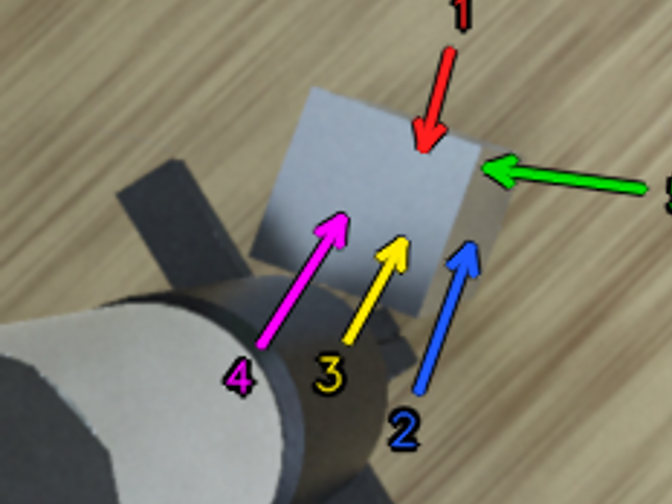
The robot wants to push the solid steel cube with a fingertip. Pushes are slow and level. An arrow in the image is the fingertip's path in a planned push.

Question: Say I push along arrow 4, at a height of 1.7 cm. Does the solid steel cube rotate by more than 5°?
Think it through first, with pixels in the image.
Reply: The push goes from (261, 344) to (342, 218).
In the image, it goes mostly up.
The center of mass is at (400, 201). Projected to the push's height, it's at (410, 201).
The push's line passes left of the center of mass.
Pushing up, left of the center of mass, turns it clockwise.
Answer: Yes
